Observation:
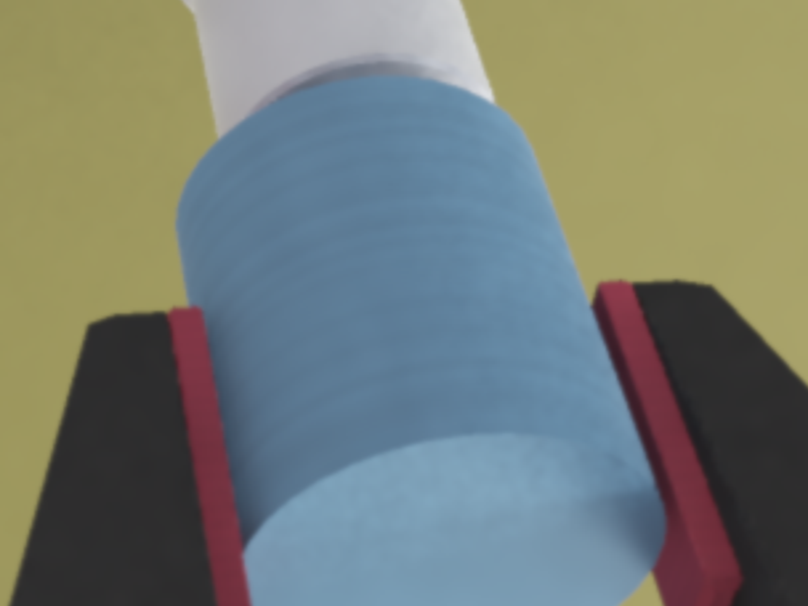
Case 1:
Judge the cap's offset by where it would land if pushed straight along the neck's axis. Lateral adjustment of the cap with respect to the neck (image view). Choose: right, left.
Right
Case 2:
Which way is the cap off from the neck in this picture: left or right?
left
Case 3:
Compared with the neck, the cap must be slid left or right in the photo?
Right
